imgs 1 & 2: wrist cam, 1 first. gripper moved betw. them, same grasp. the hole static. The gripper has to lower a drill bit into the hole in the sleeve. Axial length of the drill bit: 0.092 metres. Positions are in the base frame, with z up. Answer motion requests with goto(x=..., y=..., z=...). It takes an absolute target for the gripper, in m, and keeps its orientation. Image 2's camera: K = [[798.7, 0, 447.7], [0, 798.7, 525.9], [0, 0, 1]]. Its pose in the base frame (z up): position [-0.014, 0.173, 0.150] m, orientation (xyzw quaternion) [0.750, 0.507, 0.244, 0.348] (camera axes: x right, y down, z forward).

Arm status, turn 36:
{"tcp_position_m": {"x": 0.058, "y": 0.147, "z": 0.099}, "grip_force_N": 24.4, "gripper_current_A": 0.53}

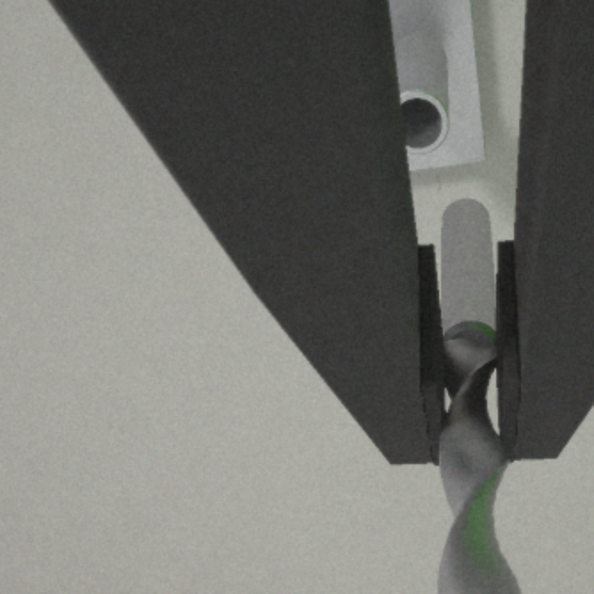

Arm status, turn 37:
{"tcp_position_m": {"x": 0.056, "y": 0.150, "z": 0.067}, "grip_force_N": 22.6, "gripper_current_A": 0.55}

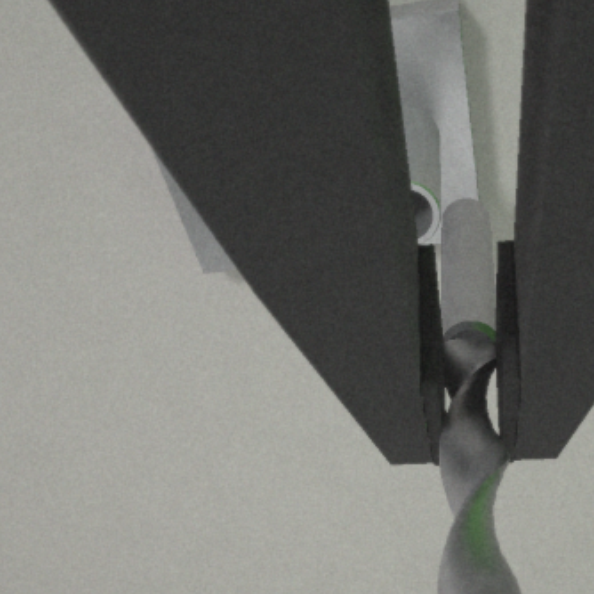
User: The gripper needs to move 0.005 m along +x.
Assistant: goto(x=0.061, y=0.150, z=0.067)
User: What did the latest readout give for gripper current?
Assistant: 0.55 A
